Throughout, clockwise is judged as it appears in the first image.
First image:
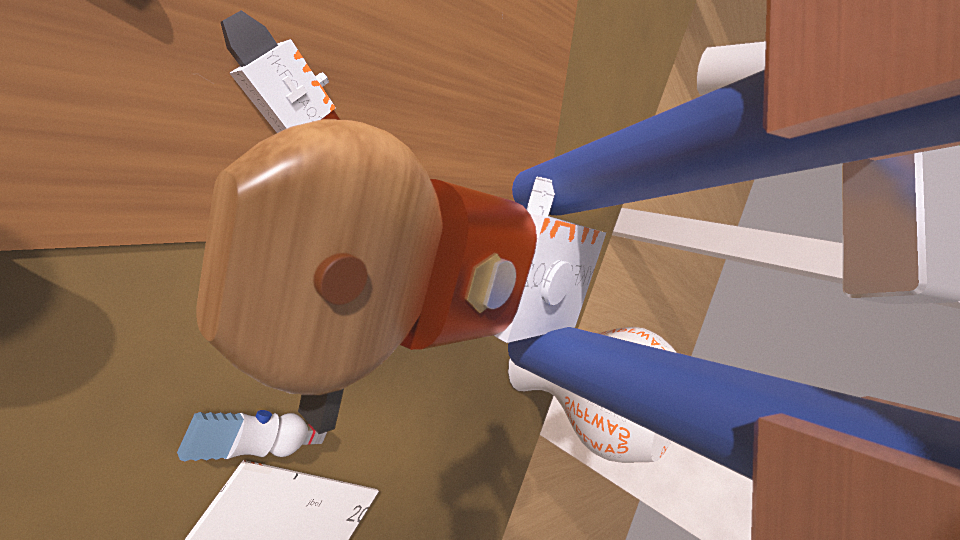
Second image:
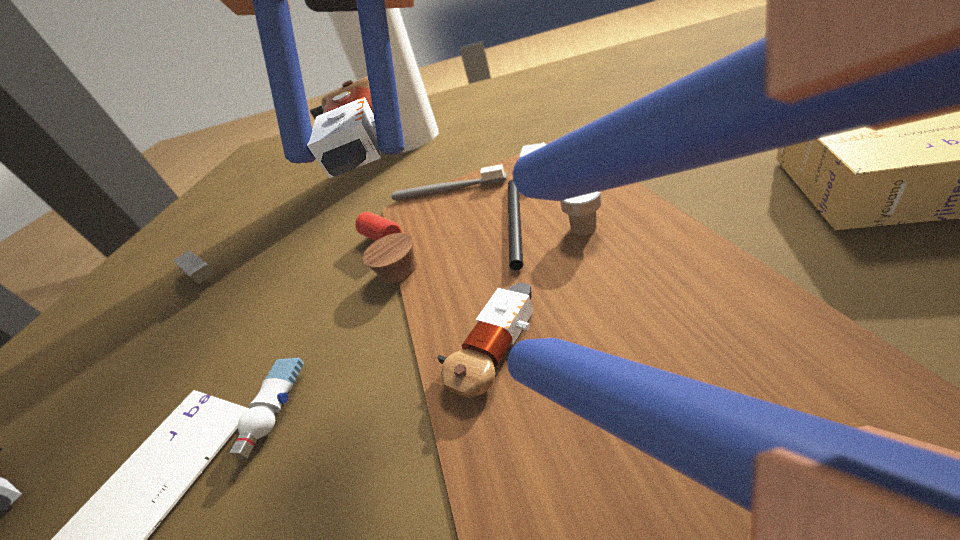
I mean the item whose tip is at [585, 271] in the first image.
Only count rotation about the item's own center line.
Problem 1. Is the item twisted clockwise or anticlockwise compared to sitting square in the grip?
Clockwise
